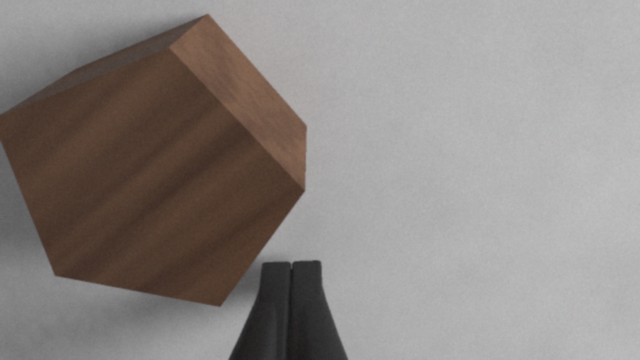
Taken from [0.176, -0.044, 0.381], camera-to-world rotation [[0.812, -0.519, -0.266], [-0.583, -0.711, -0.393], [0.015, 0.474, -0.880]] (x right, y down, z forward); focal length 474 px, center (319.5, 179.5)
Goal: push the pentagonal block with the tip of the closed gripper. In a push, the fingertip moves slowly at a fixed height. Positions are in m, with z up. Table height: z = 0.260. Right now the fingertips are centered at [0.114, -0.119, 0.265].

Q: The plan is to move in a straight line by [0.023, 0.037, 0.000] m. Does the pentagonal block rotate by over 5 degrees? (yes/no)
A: yes

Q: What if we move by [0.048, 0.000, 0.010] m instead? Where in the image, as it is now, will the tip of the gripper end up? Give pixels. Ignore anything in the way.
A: [435, 218]
